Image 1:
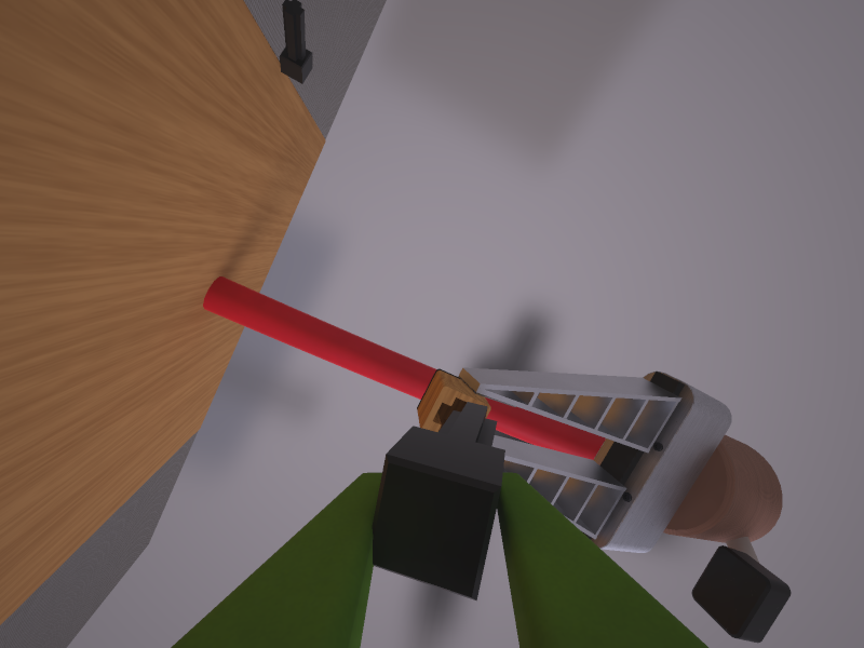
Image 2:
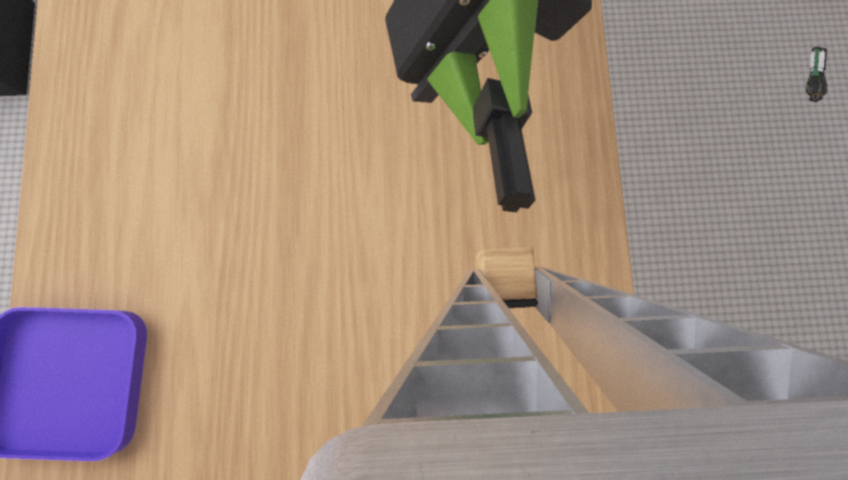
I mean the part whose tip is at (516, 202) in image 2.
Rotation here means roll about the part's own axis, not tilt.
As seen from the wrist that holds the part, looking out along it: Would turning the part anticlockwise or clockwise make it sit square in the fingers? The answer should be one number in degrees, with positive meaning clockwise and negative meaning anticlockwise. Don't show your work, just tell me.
-11
